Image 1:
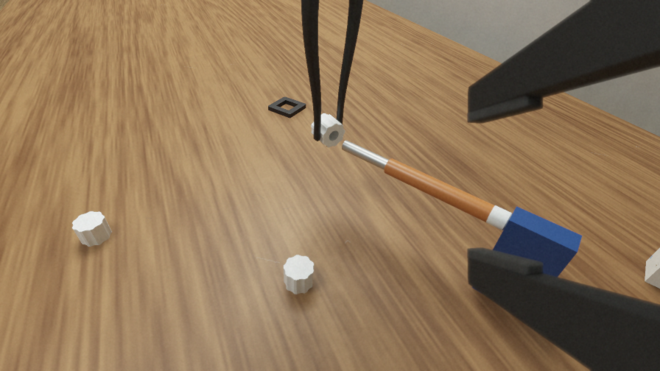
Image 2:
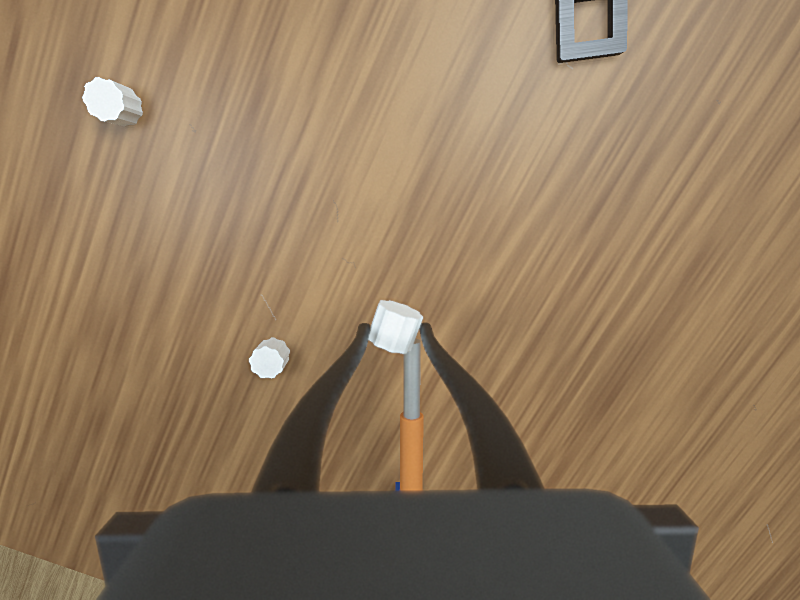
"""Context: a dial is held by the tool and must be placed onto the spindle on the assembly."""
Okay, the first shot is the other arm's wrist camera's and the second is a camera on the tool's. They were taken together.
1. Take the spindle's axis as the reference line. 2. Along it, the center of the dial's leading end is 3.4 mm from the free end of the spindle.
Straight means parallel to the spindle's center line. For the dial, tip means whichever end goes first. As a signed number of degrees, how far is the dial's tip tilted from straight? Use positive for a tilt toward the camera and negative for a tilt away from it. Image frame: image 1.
+15°
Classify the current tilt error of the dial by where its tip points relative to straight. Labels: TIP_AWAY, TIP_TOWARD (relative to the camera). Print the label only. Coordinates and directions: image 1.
TIP_TOWARD
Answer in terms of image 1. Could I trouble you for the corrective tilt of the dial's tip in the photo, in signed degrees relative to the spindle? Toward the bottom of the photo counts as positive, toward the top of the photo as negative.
-12°
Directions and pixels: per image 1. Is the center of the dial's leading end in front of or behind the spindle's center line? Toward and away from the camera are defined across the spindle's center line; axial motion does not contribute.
in front
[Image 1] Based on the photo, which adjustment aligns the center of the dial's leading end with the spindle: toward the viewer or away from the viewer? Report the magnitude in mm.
16.2 mm away
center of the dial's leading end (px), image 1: [333, 135]
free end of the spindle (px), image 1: [344, 145]
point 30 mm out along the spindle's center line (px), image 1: [315, 131]
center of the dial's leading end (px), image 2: [388, 343]
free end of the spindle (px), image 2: [412, 341]
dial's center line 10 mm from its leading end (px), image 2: [396, 323]
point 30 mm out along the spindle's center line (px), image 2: [412, 280]
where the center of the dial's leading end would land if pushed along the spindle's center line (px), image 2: [389, 350]
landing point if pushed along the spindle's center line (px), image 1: [337, 137]
